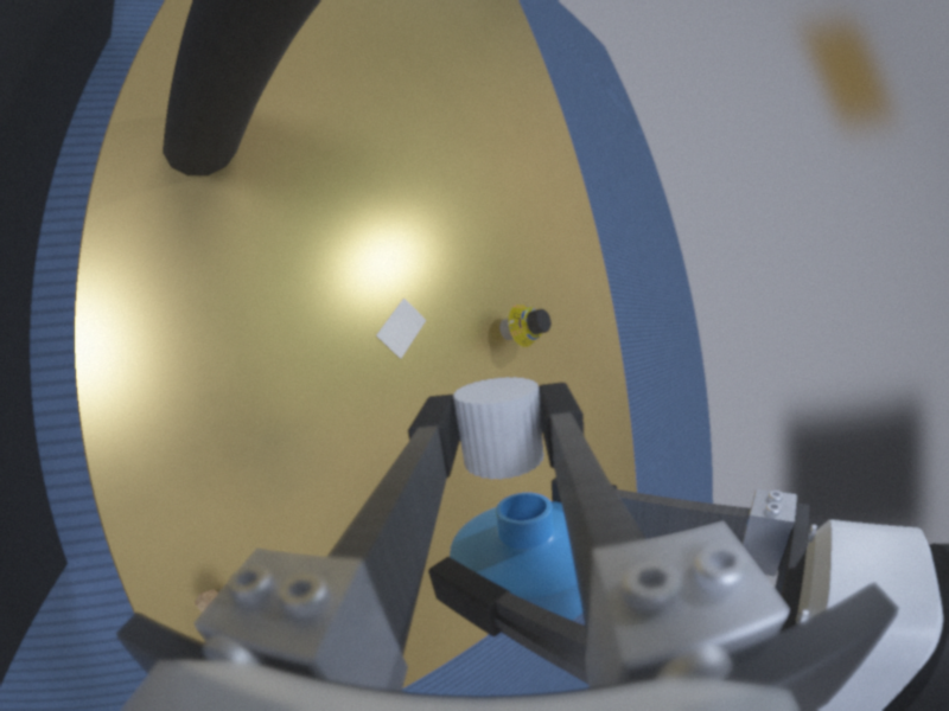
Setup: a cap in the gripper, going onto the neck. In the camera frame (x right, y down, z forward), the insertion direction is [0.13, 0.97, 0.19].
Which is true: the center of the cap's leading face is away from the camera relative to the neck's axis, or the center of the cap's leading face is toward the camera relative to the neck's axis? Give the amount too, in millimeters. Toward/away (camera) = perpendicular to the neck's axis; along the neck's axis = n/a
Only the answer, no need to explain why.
Away, 0.3 mm
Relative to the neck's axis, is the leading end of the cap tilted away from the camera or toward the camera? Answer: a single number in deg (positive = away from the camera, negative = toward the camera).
0
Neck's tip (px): (523, 506)
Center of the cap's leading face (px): (503, 458)
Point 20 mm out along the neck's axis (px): (518, 458)
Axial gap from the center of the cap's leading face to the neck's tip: 20.5 mm
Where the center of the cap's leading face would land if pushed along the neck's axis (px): (509, 508)
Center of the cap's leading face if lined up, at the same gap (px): (518, 457)
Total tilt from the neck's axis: 0 degrees
